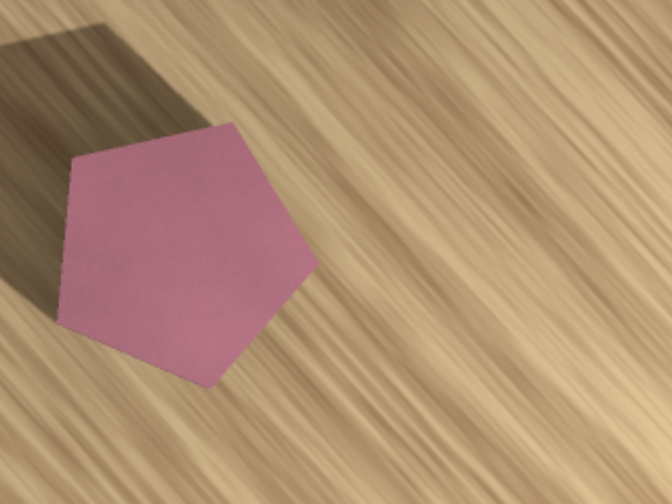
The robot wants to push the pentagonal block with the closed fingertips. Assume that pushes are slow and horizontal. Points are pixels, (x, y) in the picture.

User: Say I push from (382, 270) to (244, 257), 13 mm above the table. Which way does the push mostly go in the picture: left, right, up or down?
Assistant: left

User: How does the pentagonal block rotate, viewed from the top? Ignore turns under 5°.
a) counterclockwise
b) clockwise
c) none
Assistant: c
